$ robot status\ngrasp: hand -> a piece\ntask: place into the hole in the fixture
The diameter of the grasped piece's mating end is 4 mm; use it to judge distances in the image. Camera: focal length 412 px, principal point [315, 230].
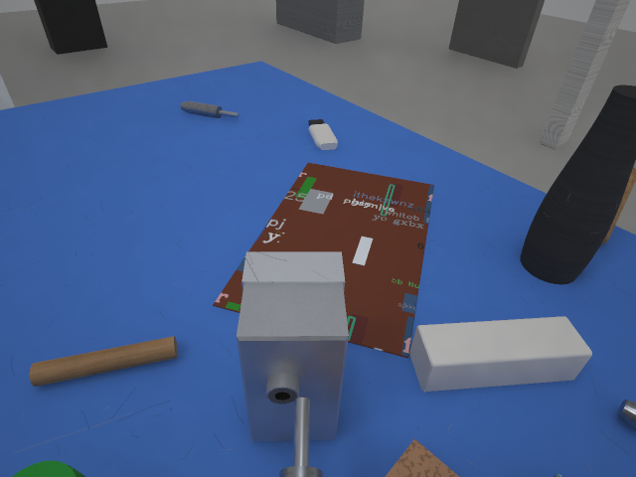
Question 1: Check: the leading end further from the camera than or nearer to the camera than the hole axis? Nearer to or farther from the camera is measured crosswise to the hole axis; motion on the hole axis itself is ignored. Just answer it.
Nearer
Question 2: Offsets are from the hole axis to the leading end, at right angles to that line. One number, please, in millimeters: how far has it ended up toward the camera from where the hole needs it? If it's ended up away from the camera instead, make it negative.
+4.7 mm
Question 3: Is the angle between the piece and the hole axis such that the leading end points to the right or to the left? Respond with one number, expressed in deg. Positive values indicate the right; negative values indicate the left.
1.3
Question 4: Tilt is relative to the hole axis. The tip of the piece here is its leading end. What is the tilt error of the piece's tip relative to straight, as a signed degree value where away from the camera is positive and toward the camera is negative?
-5.1°
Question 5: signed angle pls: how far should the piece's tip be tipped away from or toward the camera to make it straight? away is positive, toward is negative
+5.1°
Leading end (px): [302, 398]
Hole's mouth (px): [282, 396]
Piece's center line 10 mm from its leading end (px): [301, 437]
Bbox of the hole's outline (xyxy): [274, 392, 290, 400]
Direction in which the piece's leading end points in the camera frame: [0.00, -0.69, 0.73]
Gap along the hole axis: 3.4 mm
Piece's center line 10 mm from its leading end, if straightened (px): [302, 436]
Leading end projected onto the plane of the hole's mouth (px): [302, 386]
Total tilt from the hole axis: 5.3°
